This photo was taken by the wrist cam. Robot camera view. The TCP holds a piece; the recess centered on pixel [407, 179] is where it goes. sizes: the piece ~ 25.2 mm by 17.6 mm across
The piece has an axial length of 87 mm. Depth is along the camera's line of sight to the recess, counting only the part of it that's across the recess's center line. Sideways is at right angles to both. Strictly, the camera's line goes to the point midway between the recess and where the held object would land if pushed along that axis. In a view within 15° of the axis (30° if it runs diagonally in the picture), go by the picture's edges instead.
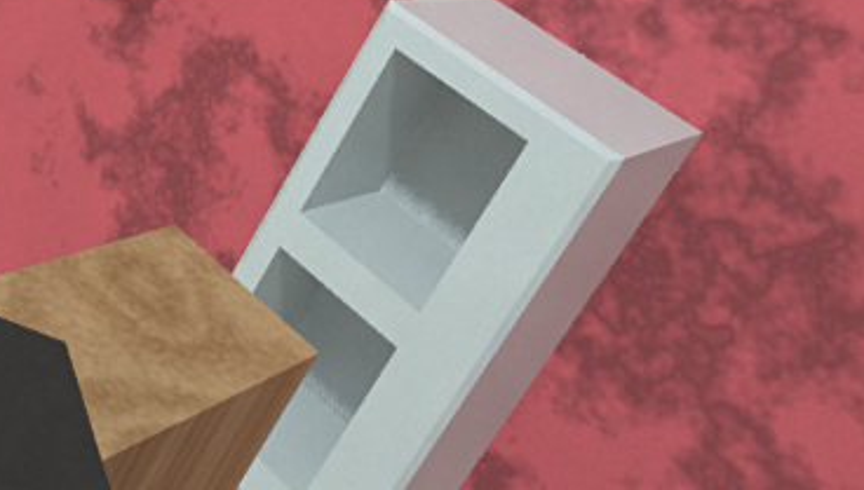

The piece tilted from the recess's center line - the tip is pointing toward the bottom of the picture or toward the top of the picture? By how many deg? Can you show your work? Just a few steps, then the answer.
Tip at (187, 388)
10 mm back along its center line: (123, 418)
If it were straight, that would be at (123, 416)
The difference has a component of 2.8 px toward the bottom of the picture
At about 12.1 px/mm, that's 2.8 / 12.1 = 0.2 mm
Its rear end leans asin(0.2 / 10) = 1° that way, so its tip points toward the top of the picture
So: 1 degree up
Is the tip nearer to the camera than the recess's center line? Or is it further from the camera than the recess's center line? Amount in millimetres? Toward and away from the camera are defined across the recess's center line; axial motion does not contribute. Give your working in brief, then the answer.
Tip at (187, 388), recess at (407, 179)
Gap along the axis ≈ 79.5 mm
Pushed straight in, it lands at (509, 253)
Its miss has a component of 67.3 px nearer to the camera
Scale that way ≈ 6.45 px/mm
Offset = 67.3 / 6.45 = 10.4 mm
So: 10.4 mm nearer
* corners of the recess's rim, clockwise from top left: (395, 47), (528, 141), (419, 312), (299, 212)
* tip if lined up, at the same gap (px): (62, 270)
